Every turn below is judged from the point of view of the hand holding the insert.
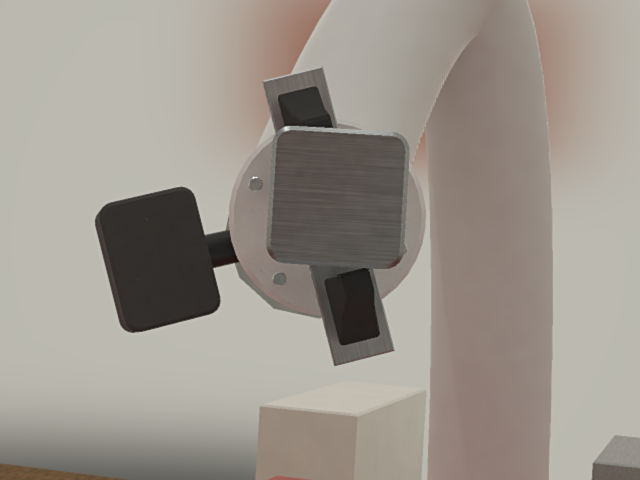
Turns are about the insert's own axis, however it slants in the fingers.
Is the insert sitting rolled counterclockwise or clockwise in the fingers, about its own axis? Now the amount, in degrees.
counterclockwise, 18°
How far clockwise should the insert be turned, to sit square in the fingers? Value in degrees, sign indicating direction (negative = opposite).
18
